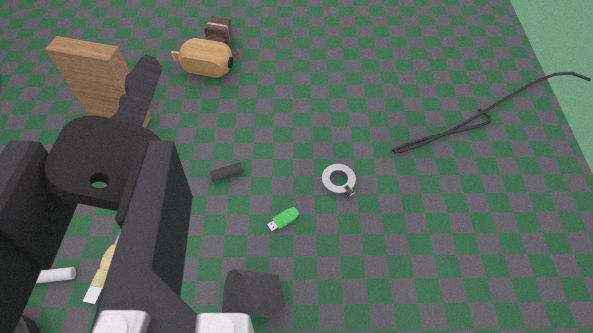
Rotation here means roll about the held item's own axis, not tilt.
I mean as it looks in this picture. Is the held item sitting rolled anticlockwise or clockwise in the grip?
clockwise
